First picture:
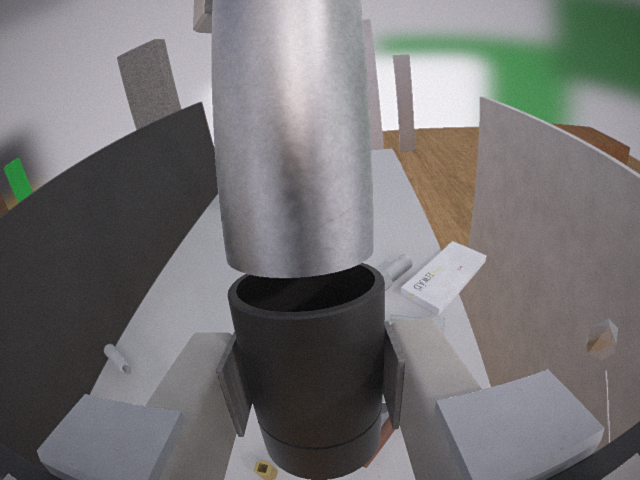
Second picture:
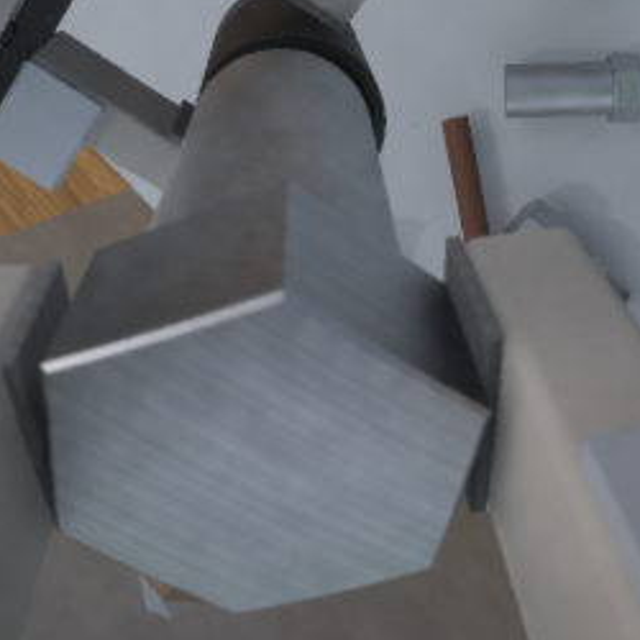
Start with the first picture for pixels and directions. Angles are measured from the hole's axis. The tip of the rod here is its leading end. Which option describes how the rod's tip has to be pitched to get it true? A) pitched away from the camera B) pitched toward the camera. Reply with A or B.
B
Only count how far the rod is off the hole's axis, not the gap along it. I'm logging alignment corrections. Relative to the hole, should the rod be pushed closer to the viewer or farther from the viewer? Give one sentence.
It should be pushed farther from the viewer.
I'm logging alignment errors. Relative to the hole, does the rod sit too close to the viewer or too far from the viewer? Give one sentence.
It sits too close to the viewer.
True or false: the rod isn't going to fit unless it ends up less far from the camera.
False
